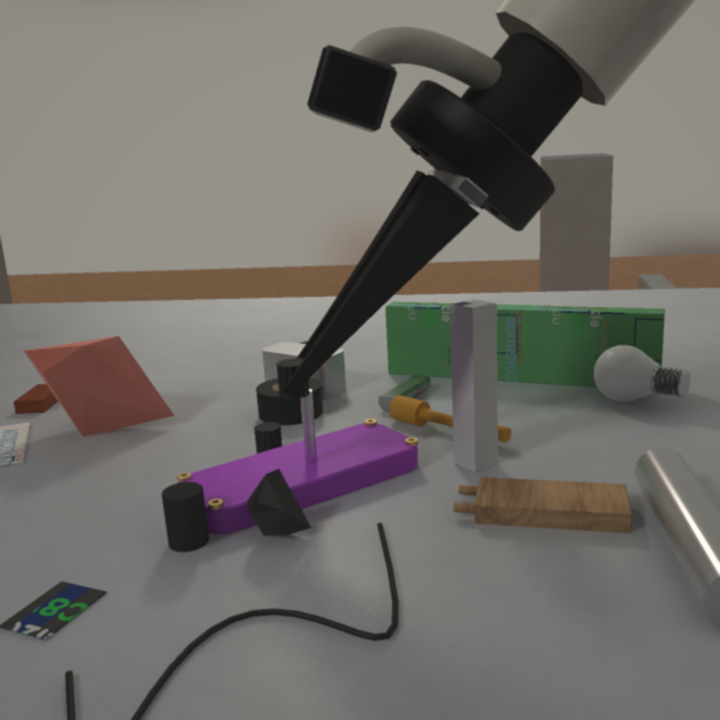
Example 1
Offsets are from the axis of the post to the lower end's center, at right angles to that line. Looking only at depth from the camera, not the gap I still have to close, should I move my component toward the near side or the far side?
Toward the far side.
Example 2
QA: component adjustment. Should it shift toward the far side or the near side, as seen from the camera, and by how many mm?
Far side, 5.0 mm
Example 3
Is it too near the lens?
Yes
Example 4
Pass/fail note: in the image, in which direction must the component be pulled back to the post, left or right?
Right
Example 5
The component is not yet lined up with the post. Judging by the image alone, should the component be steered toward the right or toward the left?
Toward the right
